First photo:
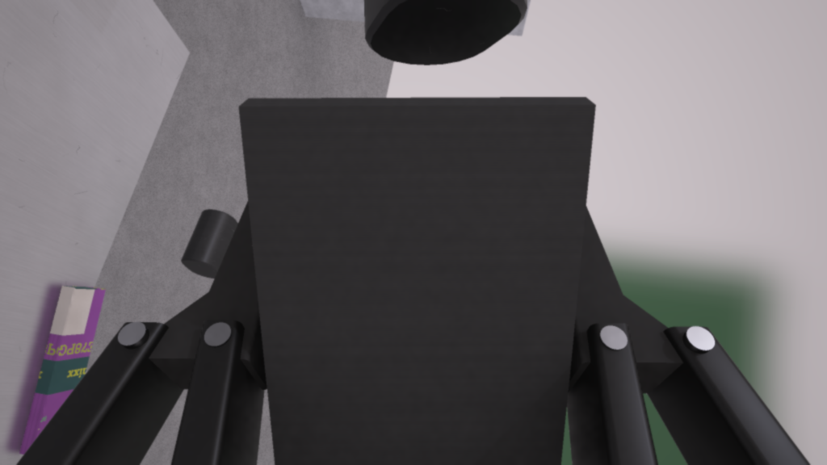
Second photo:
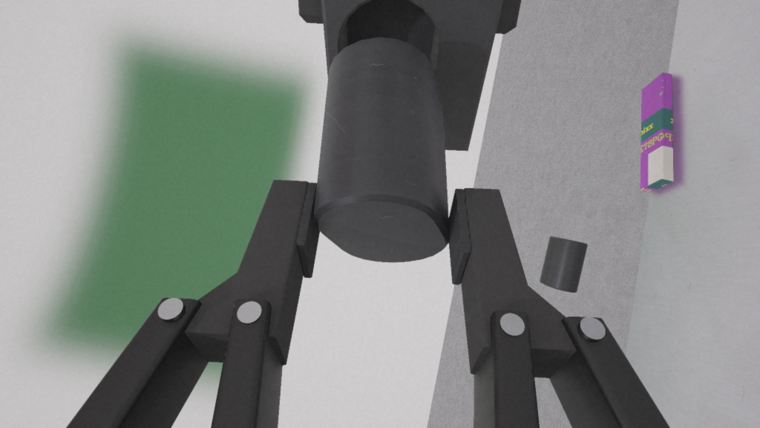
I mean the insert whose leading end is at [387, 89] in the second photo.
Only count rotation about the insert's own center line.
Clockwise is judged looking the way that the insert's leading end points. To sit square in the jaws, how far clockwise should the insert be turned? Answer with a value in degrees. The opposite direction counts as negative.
21
